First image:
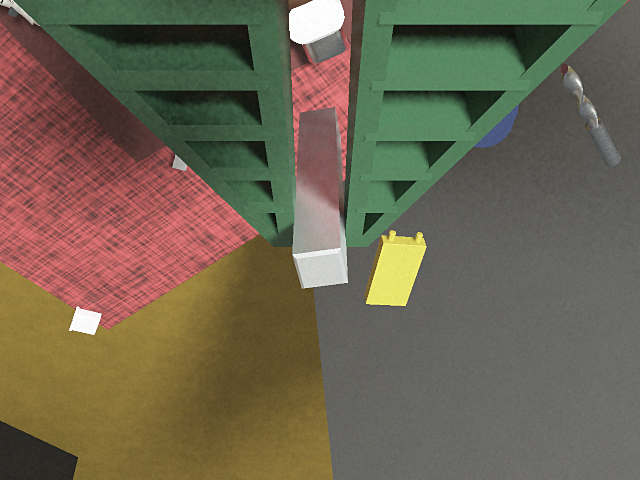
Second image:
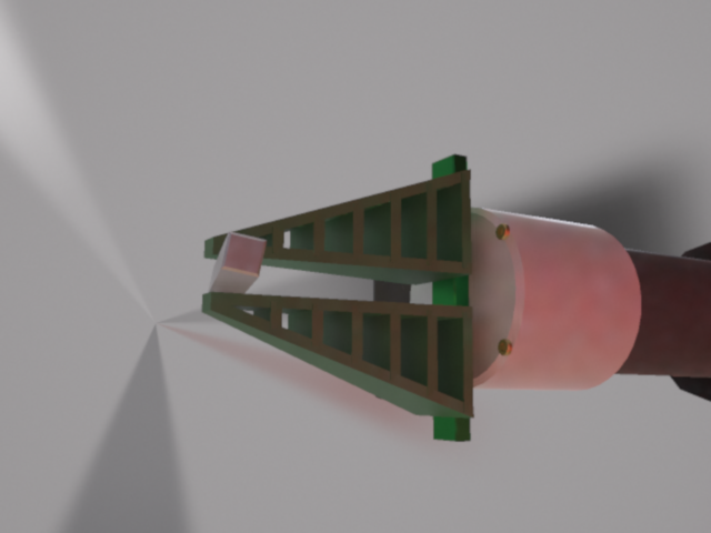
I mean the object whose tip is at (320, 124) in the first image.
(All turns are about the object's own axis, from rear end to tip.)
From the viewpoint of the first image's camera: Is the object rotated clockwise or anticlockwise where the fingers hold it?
Anticlockwise

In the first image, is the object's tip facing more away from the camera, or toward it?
Away

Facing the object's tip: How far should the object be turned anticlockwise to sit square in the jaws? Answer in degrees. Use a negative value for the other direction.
10
